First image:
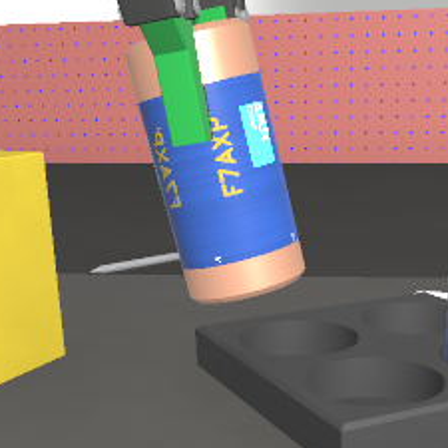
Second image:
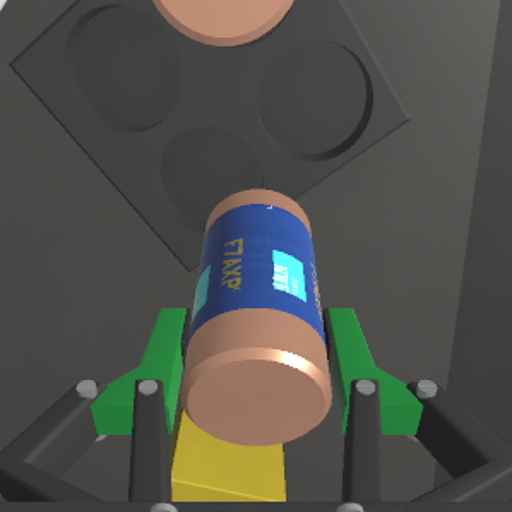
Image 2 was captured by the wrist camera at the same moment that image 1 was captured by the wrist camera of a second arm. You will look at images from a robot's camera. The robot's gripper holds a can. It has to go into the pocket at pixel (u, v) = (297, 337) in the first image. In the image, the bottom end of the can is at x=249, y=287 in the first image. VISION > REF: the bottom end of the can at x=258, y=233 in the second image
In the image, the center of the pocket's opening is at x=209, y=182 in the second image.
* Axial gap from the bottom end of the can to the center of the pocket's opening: 23.6 mm

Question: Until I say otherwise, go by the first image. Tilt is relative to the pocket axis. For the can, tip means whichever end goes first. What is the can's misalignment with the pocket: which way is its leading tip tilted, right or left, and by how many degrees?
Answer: Right, 13 degrees

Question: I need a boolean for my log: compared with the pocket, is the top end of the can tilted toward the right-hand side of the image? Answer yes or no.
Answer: no
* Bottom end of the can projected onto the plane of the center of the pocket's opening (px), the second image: x=258, y=213
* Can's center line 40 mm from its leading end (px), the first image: x=219, y=169
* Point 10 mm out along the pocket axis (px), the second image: x=207, y=188

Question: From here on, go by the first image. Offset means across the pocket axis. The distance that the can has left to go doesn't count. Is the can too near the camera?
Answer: Yes

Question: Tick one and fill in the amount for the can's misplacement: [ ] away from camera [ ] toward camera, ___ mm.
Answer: Toward camera, 17.4 mm
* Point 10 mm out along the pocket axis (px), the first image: x=297, y=311

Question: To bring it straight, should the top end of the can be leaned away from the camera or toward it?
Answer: Lean it 3 degrees toward the camera.

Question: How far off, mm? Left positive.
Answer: 17.0 mm
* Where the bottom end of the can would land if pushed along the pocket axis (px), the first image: x=250, y=353
